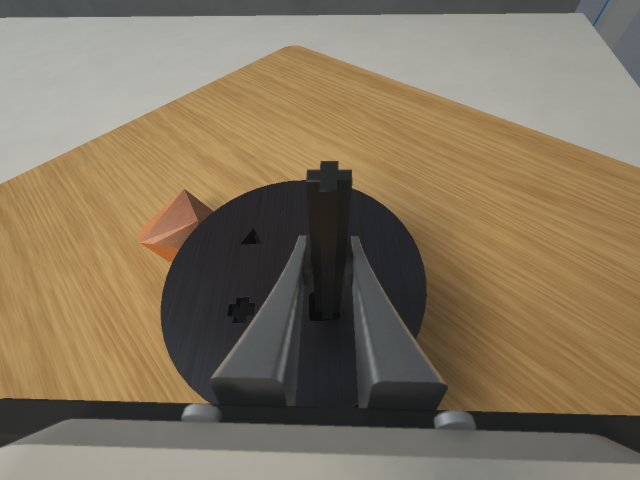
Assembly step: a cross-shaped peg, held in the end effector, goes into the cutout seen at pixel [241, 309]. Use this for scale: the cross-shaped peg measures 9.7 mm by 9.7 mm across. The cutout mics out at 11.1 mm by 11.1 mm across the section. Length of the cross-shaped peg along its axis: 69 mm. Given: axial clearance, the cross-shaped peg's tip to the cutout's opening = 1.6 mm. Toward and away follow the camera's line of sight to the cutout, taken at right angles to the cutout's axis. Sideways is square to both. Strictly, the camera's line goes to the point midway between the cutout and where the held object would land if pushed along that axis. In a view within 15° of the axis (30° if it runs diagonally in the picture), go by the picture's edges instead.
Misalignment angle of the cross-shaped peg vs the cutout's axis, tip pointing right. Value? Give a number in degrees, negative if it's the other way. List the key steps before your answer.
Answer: Tip at [327, 307]
50 mm back along its center line: [328, 231]
If it were straight, that would be at [317, 234]
The difference has a component of 11.1 px right
At about 3.69 px/mm, that's 11.1 / 3.69 = 3.0 mm
Its upper end leans asin(3.0 / 50) = 3° that way, so its tip points left
=> -3
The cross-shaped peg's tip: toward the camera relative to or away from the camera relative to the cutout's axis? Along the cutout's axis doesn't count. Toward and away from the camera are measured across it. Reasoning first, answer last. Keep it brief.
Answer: Tip at [327, 307], cutout at [241, 309]
Gap along the axis ≈ 1.6 mm
Pushed straight in, it lands at [328, 309]
Its miss has a component of 39.0 px toward the camera
Scale that way ≈ 2.23 px/mm
Offset = 39.0 / 2.23 = 17.5 mm
=> Toward
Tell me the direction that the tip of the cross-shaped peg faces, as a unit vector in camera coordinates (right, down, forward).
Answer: [0.02, 0.60, 0.80]
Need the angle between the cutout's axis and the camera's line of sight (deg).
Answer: 29
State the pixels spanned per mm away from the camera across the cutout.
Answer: 2.1
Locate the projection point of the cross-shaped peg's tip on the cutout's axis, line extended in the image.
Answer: [240, 307]
